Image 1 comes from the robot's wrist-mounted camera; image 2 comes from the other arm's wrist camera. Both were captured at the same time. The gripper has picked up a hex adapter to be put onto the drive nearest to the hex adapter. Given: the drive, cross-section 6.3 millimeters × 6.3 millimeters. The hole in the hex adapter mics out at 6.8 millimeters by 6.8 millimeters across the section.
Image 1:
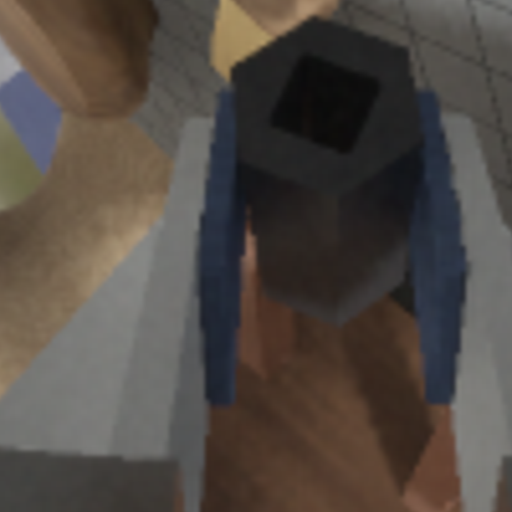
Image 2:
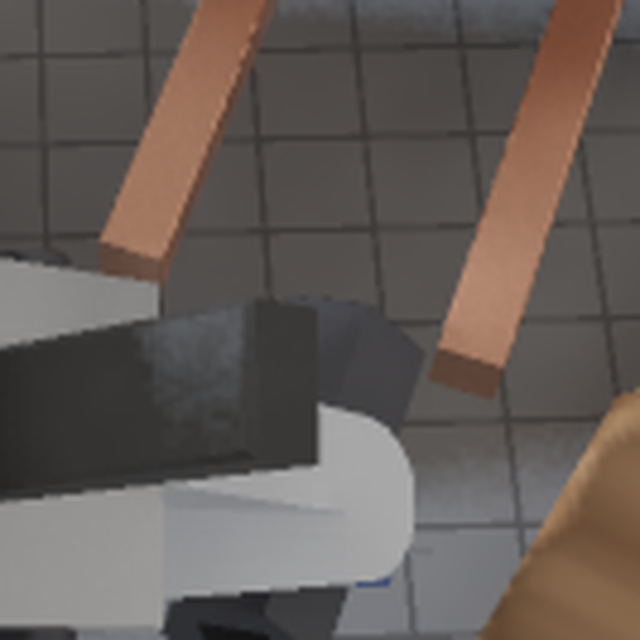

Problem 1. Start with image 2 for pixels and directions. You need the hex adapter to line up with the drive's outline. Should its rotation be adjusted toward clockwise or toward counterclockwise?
It should be adjusted toward clockwise.

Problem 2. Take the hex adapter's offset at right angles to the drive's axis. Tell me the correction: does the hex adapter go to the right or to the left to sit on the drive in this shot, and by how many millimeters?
To the right, 11 millimeters
